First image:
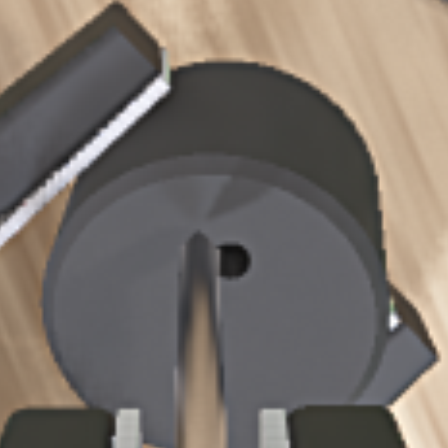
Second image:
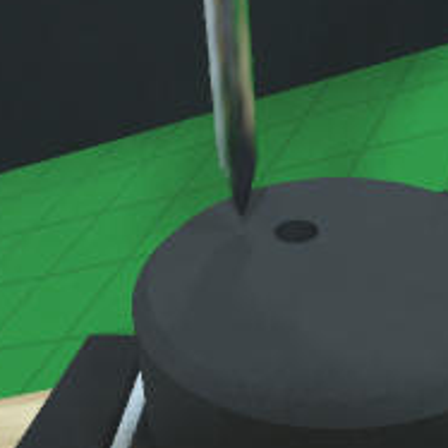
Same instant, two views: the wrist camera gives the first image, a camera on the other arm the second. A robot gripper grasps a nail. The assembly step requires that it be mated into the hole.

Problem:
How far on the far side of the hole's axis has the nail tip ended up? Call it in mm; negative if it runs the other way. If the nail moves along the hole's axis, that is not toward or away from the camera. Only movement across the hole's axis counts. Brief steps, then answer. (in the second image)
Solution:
The second image: leading end at (242, 214), hole at (296, 231)
The first image: leading end at (198, 233), hole at (230, 261)
Let g be the gap along the axis, d the offset away from the second image's camera, and s the offset to the right in the second image
s ≈ -5.5 mm
In the second image it looks 1.9 mm out along the axis: 0.85 g + 0.53 d + 0.02 s = 1.9
In the first image it looks -2.6 mm out along the axis: 0.48 g - 0.7 d + 0.53 s = -2.6
Solving: g = 1.9 mm, d = 0.8 mm
=> 0.8
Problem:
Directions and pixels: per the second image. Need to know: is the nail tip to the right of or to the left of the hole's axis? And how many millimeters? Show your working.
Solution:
Leading end at (242, 214), hole at (296, 231)
Gap along the axis ≈ 1.8 mm
Pushed straight in, it lands at (243, 229)
Its miss has a component of 52.6 px left
Scale that way ≈ 9.6 px/mm
Offset = 52.6 / 9.6 = 5.5 mm
=> Left, 5.5 mm
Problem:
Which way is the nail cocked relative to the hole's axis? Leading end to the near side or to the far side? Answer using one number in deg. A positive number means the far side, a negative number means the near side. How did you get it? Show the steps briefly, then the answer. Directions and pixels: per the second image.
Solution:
Leading end at (242, 214)
20 mm back along its center line: (227, 21)
If it were straight, that would be at (229, 28)
The difference has a component of 8.9 px to the far side
At about 3.59 px/mm, that's 8.9 / 3.59 = 2.5 mm
Its back end leans asin(2.5 / 20) = 7° that way, so its leading end points to the near side
=> -7
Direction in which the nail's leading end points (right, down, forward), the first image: [-0.01, -0.35, 0.94]
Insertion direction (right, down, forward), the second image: [0.00, 0.86, 0.52]
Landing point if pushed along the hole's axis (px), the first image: (199, 225)
